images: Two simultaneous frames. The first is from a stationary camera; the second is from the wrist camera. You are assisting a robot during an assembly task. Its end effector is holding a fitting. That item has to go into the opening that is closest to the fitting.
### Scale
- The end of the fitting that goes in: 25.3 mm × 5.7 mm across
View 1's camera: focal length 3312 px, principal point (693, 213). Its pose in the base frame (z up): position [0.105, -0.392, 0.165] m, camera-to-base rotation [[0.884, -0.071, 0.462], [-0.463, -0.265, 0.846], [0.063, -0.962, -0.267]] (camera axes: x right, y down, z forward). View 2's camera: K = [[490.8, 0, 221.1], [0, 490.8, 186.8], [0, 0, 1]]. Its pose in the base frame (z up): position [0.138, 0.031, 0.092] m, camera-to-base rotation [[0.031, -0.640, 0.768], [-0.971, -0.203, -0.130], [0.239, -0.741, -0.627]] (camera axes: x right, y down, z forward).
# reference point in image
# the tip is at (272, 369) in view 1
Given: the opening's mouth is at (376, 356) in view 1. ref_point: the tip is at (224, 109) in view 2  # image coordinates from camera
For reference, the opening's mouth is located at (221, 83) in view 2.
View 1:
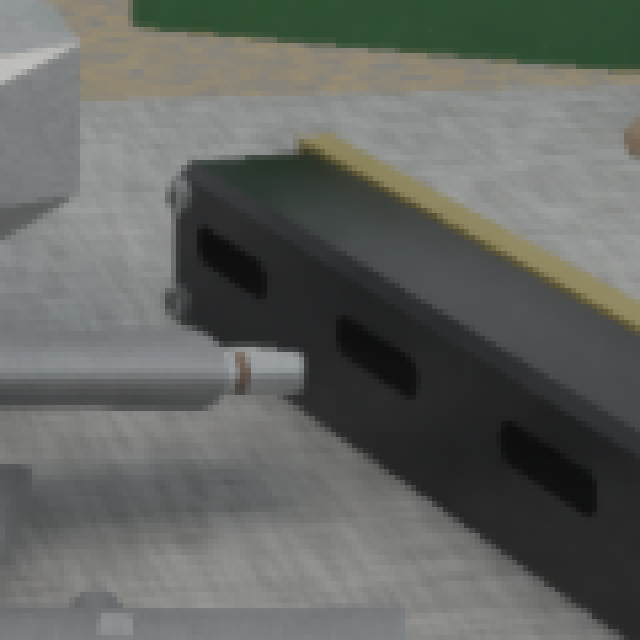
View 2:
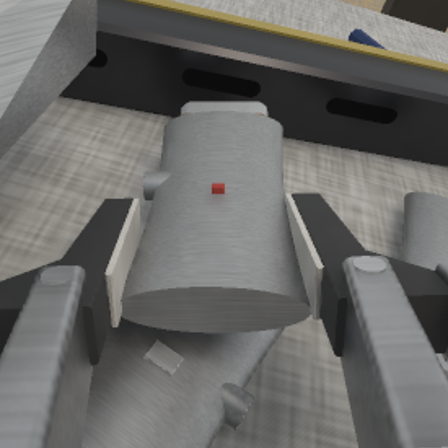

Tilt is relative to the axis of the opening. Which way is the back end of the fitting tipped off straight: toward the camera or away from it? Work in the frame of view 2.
The back end is tipped toward the camera.
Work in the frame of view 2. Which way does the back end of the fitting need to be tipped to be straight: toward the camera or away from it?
The back end needs to be tipped away from the camera.
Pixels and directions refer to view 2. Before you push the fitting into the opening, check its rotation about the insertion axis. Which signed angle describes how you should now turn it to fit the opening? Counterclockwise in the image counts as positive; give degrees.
-14°
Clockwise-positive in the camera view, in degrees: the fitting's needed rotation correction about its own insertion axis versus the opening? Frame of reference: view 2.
14°
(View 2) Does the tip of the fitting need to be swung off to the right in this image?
No.
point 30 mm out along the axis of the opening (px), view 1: (178, 381)
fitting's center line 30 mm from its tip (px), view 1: (61, 369)
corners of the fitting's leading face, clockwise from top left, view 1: (243, 345), (304, 354), (303, 394), (242, 384)
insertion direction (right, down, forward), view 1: [0.85, -0.09, 0.52]
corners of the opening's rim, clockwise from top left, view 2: (184, 66), (262, 82), (257, 99), (180, 84)
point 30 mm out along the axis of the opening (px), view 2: (226, 137)
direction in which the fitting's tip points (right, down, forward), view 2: [0.03, -0.56, 0.82]
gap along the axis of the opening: 16 mm
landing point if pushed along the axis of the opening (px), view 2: (222, 83)
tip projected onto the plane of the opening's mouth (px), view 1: (376, 356)
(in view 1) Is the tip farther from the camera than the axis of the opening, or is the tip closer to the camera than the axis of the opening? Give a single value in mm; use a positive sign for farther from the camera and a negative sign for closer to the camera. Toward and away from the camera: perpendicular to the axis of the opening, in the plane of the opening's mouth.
0
